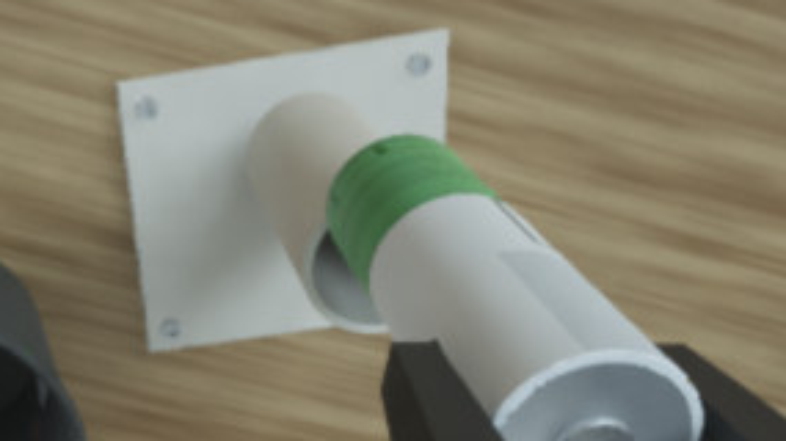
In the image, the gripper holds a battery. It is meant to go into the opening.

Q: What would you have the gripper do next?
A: Shift the battery 10.9 mm down in the image. Then push it straight in.

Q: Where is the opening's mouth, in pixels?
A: (381, 263)

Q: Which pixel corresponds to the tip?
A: (395, 201)

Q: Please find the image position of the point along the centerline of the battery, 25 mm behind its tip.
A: (447, 266)

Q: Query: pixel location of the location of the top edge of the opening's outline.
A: (393, 197)

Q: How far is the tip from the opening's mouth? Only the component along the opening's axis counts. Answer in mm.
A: 1.9 mm

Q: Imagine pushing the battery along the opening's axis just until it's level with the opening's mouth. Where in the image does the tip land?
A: (392, 197)
